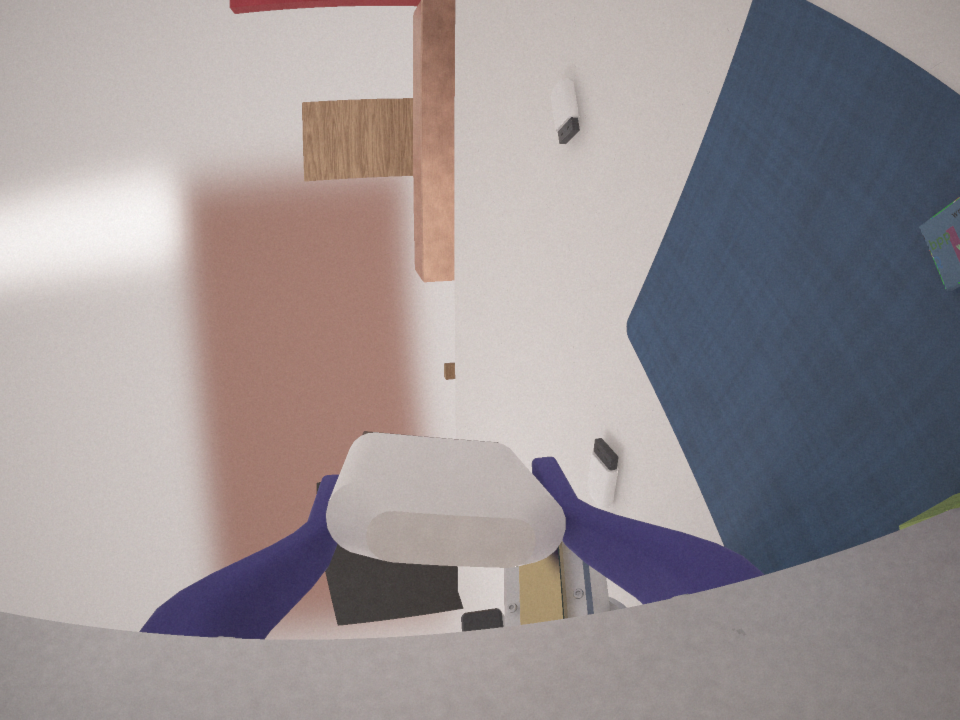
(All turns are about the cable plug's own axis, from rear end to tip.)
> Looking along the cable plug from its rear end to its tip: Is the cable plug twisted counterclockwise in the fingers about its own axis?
No
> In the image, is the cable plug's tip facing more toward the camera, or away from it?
Away
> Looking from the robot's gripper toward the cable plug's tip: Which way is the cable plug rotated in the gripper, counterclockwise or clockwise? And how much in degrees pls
Clockwise, 10°
